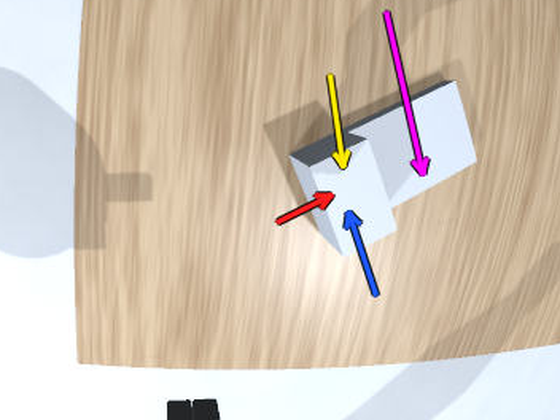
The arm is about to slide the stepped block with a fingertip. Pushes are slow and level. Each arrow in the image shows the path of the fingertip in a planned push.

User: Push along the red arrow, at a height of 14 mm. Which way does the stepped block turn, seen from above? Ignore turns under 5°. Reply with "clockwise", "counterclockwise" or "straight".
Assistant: straight
